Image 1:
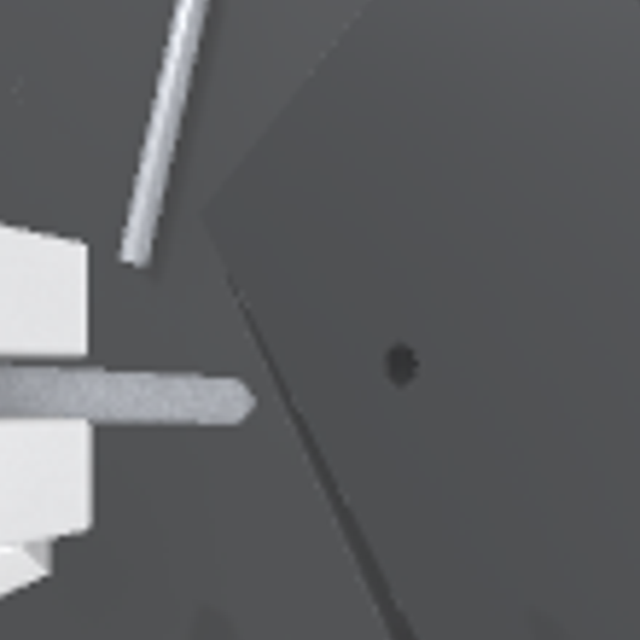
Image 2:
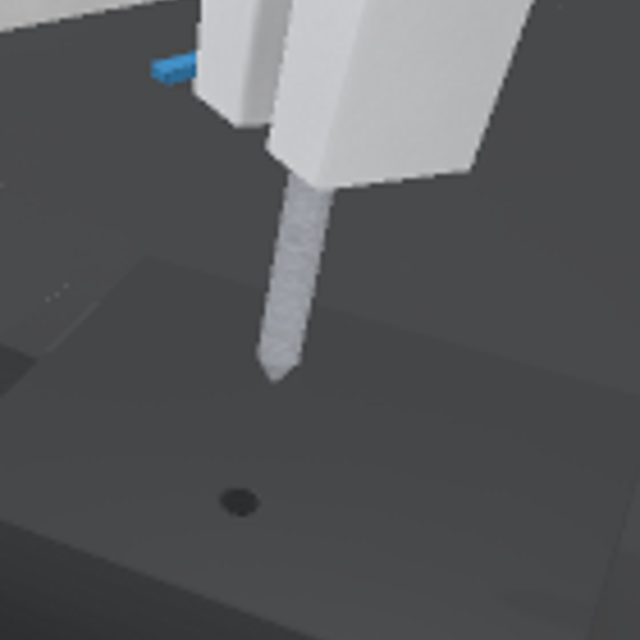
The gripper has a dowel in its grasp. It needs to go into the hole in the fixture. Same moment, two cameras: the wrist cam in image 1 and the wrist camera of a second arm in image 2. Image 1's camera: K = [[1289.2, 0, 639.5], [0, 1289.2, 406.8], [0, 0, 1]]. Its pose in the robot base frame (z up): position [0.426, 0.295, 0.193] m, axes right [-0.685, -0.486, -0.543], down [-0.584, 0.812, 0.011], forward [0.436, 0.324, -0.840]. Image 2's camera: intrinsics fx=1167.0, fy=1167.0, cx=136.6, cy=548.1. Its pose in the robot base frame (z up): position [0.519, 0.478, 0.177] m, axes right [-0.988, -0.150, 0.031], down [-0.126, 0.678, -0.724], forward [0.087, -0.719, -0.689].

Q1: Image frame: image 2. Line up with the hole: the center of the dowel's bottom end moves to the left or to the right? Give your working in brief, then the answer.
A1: Tip at (274,378), hole at (239,500)
Gap along the axis ≈ 23.2 mm
Pushed straight in, it lands at (254,521)
Its miss has a component of 17.4 px to the right
Scale that way ≈ 7.45 px/mm
Offset = 17.4 / 7.45 = 2.3 mm
Final answer: Left
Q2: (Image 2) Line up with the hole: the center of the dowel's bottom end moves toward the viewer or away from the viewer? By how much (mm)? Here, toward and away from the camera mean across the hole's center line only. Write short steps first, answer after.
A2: Image 2: tip at (274,378), hole at (239,500)
Image 1: tip at (251,402), hole at (399,365)
Let g be the gap along the axis, d the offset away from image 2's camera, and s the offset to the right in image 2
s ≈ 2.3 mm
In image 2 it looks 15.0 mm out along the axis: 0.76 g + 0.65 d - 0.01 s = 15.0
In image 1 it looks 16.1 mm out along the axis: 0.69 g - 0.4 d - 0.6 s = 16.1
Solving: g = 23.1 mm, d = -3.9 mm
Final answer: 3.9 mm away
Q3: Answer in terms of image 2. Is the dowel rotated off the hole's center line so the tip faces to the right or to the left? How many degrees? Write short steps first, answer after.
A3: Tip at (274,378)
20 mm back along its center line: (304,220)
If it were straight, that would be at (295,225)
The difference has a component of 8.4 px to the right
At about 9.27 px/mm, that's 8.4 / 9.27 = 0.9 mm
Its back end leans asin(0.9 / 20) = 3° that way, so its tip points to the left
Final answer: 3° left
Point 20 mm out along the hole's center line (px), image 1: (275,362)
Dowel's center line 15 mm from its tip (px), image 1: (141,397)
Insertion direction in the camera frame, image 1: [0.54, -0.01, 0.84]
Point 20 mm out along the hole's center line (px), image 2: (254,379)
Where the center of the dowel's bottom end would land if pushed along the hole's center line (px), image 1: (398,400)
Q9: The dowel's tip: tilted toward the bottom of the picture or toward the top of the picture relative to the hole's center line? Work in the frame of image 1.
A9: Down
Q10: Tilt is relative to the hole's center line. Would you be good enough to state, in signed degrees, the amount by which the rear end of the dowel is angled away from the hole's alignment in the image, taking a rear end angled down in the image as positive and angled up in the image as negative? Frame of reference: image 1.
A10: -2°
